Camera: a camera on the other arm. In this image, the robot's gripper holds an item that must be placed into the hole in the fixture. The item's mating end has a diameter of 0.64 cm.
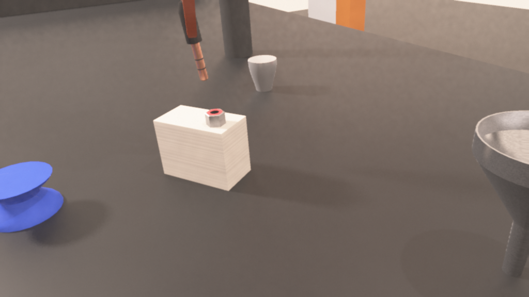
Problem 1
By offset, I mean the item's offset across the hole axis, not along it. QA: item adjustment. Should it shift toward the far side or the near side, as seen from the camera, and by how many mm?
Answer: Near side, 41.6 mm

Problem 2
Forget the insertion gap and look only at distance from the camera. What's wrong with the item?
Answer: Too far from the camera.

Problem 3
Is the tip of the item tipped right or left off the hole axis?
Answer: Right

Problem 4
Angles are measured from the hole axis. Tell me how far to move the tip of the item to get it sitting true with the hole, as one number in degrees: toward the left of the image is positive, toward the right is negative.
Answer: 7°

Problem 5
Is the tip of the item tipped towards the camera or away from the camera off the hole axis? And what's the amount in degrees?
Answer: 3 degrees away
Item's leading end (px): (204, 79)
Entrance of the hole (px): (214, 112)
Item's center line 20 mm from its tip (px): (198, 54)
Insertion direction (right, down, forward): [0.06, 0.88, 0.47]
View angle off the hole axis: 68 degrees
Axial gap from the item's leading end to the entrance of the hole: 10.5 mm
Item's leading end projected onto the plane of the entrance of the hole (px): (206, 92)
